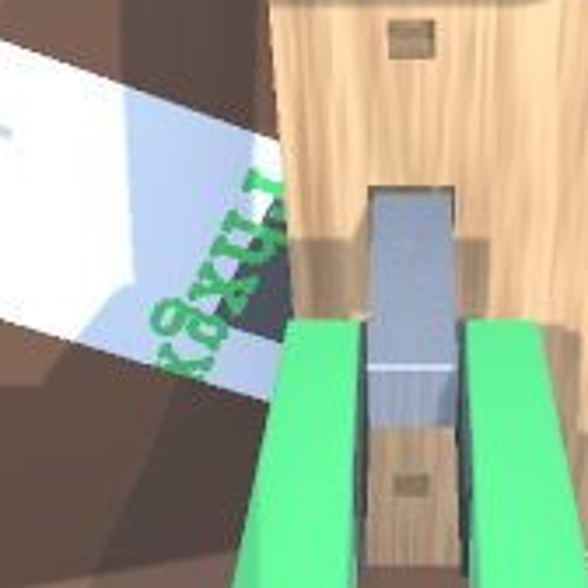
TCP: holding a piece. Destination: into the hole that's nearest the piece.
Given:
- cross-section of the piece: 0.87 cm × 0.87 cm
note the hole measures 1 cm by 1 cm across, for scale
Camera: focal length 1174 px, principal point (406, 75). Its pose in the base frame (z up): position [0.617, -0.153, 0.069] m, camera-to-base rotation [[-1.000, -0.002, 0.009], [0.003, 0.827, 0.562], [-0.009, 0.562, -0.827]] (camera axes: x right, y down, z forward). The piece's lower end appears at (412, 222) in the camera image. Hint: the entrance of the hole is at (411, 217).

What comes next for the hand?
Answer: It's lined up and straight, so guide it straight in.
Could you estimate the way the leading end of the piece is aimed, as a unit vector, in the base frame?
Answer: [0.00, 0.01, -1.00]
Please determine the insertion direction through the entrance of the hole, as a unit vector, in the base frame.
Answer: [0.00, 0.00, -1.00]
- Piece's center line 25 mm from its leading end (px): (412, 390)
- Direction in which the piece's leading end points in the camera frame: [0.00, -0.55, 0.83]
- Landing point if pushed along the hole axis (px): (412, 214)
